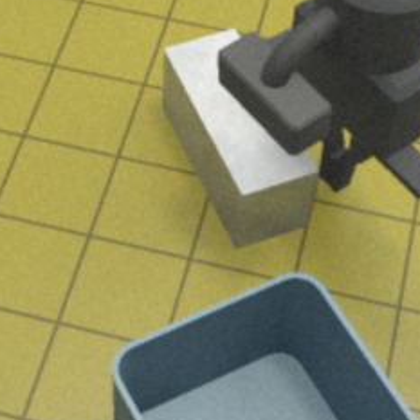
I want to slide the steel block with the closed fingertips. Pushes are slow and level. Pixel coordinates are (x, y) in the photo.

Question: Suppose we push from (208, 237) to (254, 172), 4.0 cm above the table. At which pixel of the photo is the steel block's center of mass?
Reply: (234, 137)

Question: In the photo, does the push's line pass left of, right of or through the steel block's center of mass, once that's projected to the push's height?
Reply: Right of it

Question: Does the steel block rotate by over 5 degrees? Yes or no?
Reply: Yes
